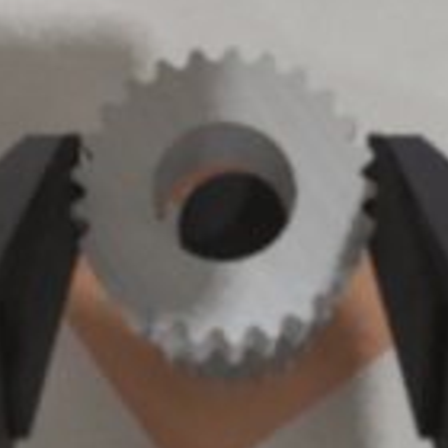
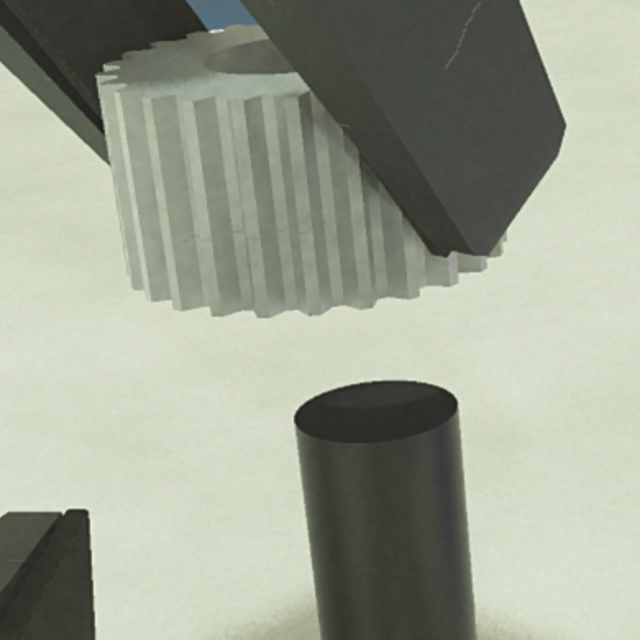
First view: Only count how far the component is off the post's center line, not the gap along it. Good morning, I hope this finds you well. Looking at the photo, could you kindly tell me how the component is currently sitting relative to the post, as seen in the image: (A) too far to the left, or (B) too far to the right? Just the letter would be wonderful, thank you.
A
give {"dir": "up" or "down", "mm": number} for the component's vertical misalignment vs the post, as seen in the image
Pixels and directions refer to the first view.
{"dir": "down", "mm": 3.3}
